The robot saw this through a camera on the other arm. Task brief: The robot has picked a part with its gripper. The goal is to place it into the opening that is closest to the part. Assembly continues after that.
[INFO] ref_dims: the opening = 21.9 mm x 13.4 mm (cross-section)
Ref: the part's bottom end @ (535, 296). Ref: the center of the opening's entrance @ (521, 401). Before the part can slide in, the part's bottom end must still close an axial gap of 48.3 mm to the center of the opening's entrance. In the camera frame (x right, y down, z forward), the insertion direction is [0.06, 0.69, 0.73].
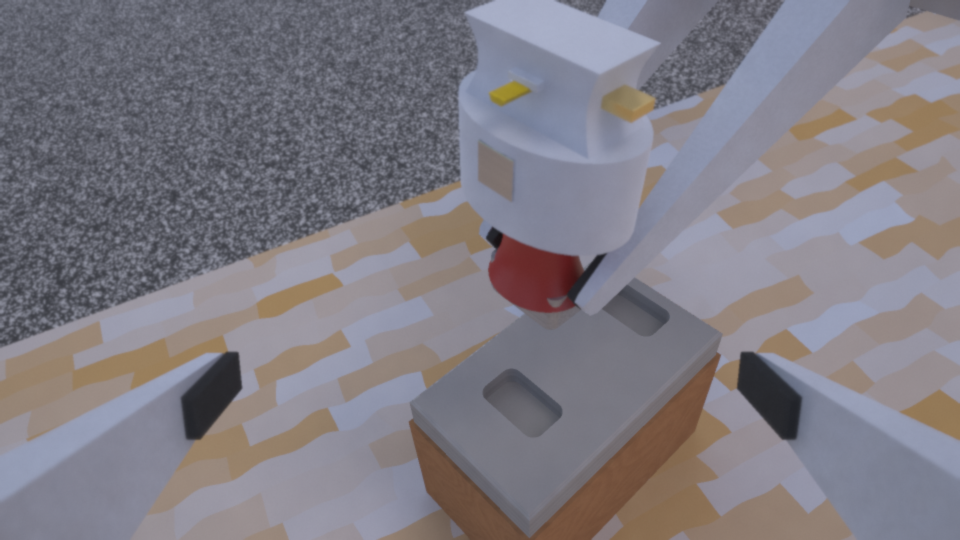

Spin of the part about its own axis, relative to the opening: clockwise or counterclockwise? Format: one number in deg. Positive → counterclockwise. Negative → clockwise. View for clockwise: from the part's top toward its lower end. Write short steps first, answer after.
Across its lower end, its midline runs from (506, 274) to (567, 320)
Matched to the opening, that would run from (506, 274) to (567, 320)
So it's rolled about 0°
Answer: 0

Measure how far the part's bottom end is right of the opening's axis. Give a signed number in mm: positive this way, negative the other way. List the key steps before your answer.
Lower end at (535, 296), opening at (521, 401)
Gap along the axis ≈ 48.3 mm
Pushed straight in, it lands at (535, 413)
Its miss has a component of 13.1 px right
Scale that way ≈ 3.65 px/mm
Offset = 13.1 / 3.65 = 3.6 mm
Answer: 3.6

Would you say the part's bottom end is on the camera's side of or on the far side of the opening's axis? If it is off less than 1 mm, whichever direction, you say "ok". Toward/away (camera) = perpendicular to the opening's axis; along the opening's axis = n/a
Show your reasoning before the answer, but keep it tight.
Lower end at (535, 296), opening at (521, 401)
Gap along the axis ≈ 48.3 mm
Pushed straight in, it lands at (535, 413)
Its miss has a component of 11.8 px towards the camera
Scale that way ≈ 3.15 px/mm
Offset = 11.8 / 3.15 = 3.7 mm
Answer: Camera's side

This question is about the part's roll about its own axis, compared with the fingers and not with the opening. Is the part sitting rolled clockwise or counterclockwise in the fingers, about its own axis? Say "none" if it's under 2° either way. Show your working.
Across its lower end, its midline runs from (506, 274) to (567, 320)
Square in the fingers, that would run from (506, 274) to (567, 320)
So it's rolled about 0°
Answer: none

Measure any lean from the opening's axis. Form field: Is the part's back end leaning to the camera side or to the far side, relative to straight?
The back end leans 3° to the far side.

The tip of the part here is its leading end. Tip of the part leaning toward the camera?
Yes
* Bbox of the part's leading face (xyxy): [488, 263, 584, 333]
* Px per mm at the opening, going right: 3.6
